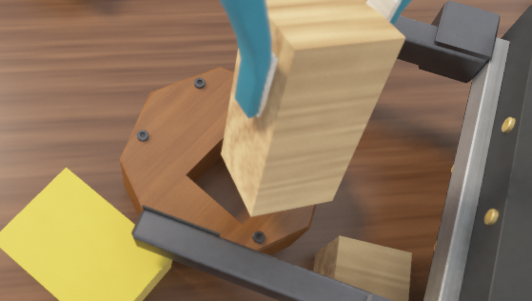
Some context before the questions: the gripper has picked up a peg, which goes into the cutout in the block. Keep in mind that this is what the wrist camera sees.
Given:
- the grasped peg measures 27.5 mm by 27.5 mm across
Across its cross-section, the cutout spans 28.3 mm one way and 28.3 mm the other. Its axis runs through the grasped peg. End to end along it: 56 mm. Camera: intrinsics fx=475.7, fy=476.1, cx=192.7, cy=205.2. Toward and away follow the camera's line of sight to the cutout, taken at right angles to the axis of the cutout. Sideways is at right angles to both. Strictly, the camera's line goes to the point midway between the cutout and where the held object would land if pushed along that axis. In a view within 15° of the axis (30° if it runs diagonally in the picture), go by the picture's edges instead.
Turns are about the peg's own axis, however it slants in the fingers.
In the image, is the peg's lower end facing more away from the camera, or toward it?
away
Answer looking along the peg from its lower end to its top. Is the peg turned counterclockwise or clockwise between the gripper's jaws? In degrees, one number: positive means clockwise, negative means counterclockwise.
-11.0
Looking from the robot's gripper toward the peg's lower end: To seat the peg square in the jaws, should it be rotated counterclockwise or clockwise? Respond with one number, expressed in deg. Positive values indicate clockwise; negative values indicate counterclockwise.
-11.0
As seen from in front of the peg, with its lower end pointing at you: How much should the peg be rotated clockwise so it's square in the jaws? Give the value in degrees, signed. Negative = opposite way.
11.0
